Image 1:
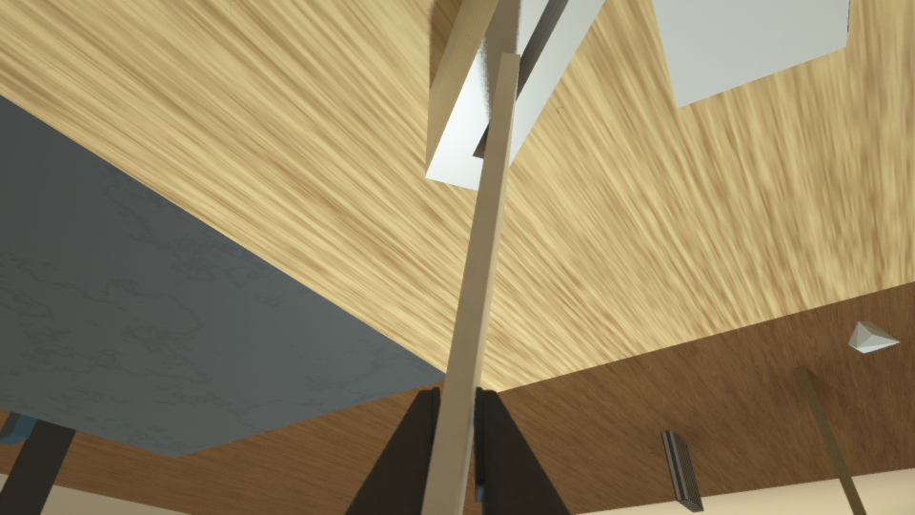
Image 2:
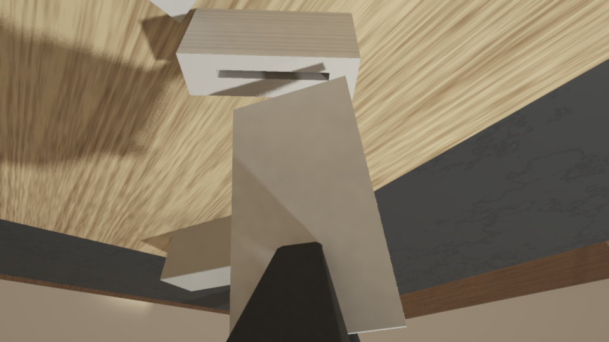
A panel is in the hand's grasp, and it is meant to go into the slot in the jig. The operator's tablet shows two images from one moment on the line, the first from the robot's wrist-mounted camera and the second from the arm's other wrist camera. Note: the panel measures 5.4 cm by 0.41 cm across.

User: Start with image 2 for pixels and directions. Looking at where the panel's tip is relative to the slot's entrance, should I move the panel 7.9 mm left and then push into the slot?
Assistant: No. Swing the panel's rear end 7° left and 7° closer to the camera, pivoting on its tip. Roll it 19° clockwise, as seen from its rear end. Then make that move, and guide it straight in.
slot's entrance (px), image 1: (515, 86)
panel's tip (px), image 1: (503, 141)
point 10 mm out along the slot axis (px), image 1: (517, 109)
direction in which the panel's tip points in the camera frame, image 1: [0.15, -0.82, 0.55]
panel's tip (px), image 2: (288, 95)
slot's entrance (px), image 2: (273, 75)
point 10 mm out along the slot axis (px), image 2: (271, 88)
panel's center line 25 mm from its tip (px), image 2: (293, 140)
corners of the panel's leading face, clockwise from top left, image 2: (233, 109), (345, 75), (347, 81), (237, 114)
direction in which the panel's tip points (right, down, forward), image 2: [-0.10, -0.86, 0.50]
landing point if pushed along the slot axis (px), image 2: (289, 77)
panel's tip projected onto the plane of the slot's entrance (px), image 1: (500, 108)
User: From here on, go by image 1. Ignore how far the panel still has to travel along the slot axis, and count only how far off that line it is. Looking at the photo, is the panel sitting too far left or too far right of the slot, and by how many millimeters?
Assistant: Too far left, 4.4 mm
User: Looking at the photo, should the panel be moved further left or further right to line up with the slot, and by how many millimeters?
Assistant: Further right, 4.4 mm
